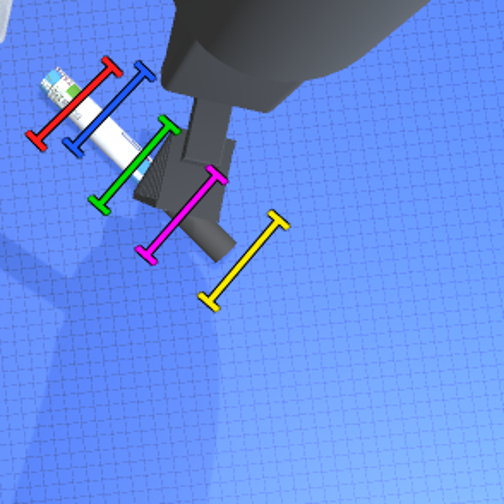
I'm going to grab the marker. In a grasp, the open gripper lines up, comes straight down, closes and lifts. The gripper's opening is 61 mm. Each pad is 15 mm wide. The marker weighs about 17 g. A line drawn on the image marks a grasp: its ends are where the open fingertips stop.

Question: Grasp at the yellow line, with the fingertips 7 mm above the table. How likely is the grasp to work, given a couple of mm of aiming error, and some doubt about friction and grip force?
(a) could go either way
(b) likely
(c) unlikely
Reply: c
